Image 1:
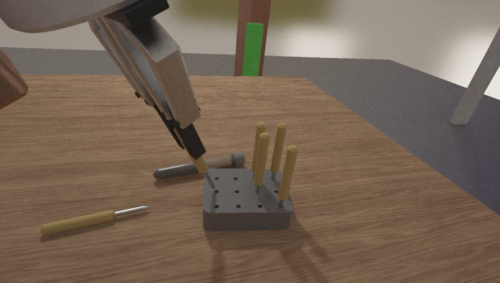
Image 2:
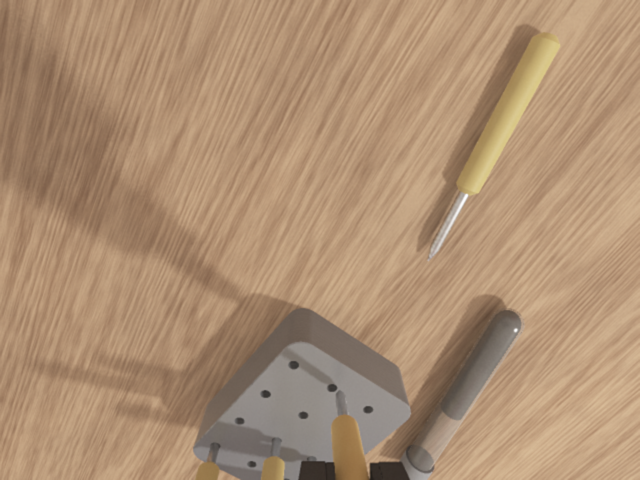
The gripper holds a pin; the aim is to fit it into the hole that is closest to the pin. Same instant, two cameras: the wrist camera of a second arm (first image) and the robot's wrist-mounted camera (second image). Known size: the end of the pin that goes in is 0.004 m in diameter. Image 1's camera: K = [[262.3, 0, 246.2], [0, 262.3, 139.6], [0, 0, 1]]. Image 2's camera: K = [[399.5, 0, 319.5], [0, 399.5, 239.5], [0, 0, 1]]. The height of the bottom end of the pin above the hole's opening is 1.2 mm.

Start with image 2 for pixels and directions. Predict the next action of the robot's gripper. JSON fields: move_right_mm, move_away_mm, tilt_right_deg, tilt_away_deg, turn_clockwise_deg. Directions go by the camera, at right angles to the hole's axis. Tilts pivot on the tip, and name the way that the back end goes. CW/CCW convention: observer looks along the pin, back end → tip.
{"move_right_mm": -3.0, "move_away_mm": -0.2, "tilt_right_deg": -1, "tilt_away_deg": 24, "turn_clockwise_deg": 0}
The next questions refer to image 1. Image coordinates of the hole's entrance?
(216, 191)
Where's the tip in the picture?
(214, 189)
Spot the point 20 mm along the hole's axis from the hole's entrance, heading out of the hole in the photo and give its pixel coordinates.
(217, 175)
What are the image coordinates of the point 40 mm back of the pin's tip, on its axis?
(200, 163)
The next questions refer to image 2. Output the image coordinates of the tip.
(339, 390)
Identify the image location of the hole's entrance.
(332, 388)
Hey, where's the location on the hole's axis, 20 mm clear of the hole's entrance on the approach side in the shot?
(333, 429)
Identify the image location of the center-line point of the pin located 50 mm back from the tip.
(348, 458)
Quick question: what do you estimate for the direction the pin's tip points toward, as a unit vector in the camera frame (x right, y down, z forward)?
[0.00, 0.00, 1.00]
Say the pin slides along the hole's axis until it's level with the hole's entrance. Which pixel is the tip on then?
(339, 388)
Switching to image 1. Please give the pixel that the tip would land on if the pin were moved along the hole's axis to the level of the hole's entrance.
(214, 189)
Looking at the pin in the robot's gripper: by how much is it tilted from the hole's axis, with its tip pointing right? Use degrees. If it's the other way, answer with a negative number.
+18.7
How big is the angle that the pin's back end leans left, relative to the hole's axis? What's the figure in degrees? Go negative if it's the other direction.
+18.7
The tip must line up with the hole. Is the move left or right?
Right
